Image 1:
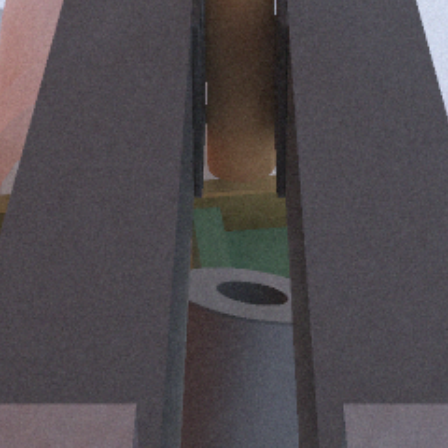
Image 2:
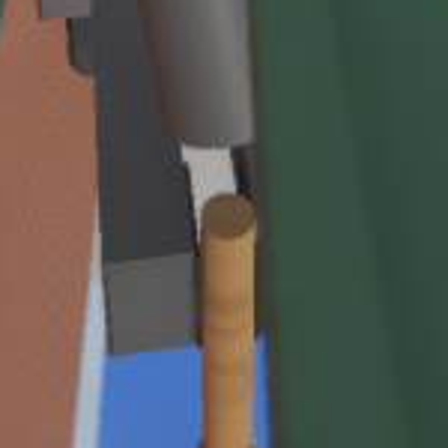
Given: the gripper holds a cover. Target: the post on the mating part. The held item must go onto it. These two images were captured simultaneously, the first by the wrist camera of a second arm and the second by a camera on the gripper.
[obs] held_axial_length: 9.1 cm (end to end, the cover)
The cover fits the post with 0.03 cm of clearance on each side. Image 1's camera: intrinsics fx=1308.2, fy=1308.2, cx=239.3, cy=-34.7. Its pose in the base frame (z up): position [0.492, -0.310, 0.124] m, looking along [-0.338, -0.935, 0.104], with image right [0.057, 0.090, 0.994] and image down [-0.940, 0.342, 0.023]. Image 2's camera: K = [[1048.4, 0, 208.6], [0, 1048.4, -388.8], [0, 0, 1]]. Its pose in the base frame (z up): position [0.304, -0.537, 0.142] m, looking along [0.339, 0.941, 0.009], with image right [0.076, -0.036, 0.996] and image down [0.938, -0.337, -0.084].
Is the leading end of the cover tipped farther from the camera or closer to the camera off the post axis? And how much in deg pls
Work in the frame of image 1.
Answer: 17° farther
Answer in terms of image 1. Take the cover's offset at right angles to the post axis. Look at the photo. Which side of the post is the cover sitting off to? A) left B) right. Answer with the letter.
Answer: B
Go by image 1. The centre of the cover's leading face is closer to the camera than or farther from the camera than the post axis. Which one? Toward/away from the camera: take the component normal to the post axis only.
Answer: Closer
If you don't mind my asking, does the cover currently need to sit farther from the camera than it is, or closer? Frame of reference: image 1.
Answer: farther
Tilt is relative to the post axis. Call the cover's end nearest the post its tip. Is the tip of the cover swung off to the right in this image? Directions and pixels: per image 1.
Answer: Yes.
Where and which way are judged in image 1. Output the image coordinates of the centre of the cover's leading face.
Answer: (252, 293)
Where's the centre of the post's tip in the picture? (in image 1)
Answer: (241, 165)
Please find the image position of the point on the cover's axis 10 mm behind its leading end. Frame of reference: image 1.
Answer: (238, 384)
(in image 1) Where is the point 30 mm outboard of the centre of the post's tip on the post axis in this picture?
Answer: (244, 397)
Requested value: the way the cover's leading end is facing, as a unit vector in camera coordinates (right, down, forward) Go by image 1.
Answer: [0.15, -0.99, -0.05]
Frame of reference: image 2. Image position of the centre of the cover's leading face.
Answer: (229, 110)
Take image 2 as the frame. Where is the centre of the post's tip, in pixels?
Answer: (227, 215)
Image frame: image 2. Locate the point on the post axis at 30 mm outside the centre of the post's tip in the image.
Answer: (227, 31)
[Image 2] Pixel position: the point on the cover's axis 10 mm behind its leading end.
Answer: (214, 37)
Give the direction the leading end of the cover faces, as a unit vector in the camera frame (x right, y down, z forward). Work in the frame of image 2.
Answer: [0.20, 0.98, 0.06]
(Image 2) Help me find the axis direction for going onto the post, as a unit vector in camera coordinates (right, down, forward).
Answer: [0.01, 0.94, 0.34]
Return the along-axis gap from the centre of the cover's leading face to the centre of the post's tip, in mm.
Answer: 13
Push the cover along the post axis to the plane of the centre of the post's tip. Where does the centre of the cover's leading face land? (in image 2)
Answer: (229, 183)
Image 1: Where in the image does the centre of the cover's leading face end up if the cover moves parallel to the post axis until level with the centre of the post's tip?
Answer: (251, 188)
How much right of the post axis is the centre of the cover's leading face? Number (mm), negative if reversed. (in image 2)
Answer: 0
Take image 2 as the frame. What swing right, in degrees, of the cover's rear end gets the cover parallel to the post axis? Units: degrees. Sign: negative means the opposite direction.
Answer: 12
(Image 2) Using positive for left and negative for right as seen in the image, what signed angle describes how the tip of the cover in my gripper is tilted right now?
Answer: -12°
